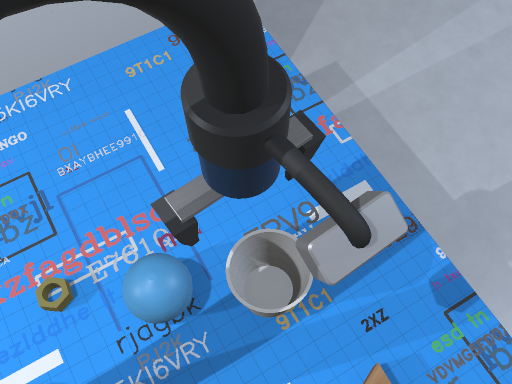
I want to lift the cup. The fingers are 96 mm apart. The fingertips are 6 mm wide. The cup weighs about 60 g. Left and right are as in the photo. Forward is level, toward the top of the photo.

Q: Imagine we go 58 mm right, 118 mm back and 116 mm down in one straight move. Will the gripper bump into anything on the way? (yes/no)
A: no
